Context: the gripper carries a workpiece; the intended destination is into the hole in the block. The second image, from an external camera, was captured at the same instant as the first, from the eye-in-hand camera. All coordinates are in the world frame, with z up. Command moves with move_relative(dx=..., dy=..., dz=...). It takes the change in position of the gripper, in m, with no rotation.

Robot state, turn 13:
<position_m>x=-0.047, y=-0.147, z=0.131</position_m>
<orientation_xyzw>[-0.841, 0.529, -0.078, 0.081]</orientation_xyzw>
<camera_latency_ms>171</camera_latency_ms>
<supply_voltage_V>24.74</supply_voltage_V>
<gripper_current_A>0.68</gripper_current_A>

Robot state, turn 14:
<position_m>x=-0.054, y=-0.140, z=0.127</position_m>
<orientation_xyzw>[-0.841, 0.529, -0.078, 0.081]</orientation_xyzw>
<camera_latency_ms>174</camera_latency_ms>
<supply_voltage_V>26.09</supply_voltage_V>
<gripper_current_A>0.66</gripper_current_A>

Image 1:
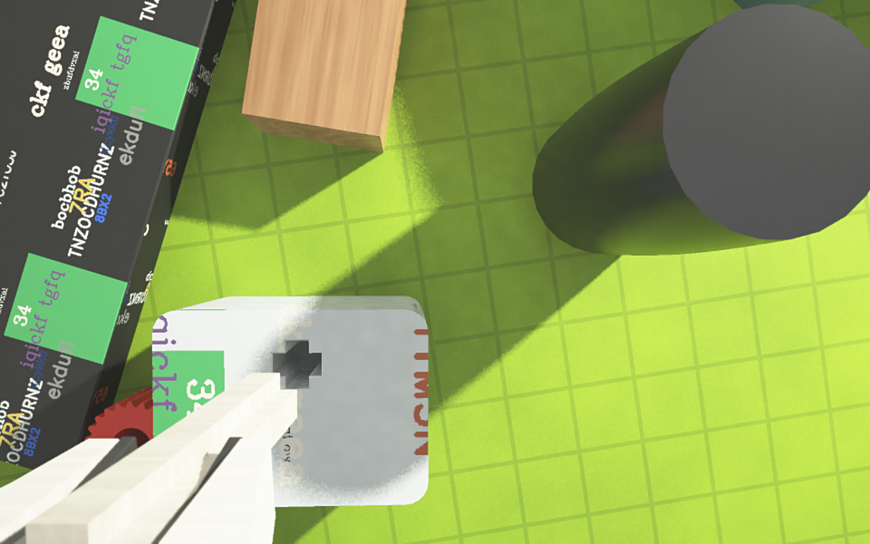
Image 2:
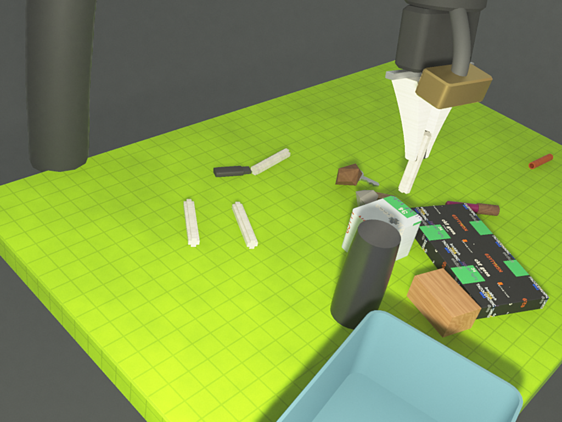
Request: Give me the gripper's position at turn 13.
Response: x=-0.047, y=-0.147, z=0.131
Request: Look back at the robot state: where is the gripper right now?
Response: x=-0.054, y=-0.140, z=0.127
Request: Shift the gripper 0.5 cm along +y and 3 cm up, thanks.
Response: move_relative(dx=0.000, dy=0.005, dz=0.030)
